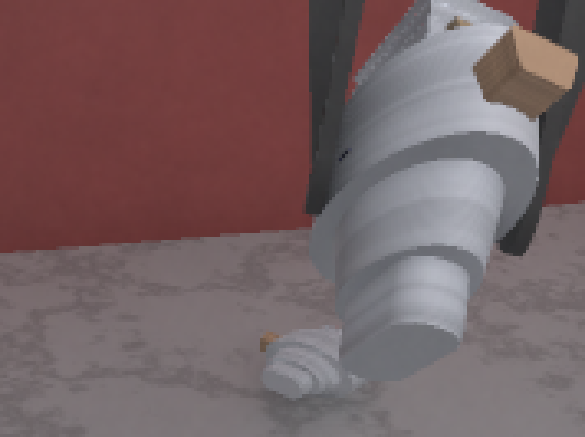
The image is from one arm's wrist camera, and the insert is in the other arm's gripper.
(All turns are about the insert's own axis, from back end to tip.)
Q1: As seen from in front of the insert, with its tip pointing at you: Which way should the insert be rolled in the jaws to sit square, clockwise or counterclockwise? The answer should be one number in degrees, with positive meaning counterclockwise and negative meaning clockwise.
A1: 16.7

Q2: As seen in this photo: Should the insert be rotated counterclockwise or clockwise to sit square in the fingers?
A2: Counterclockwise
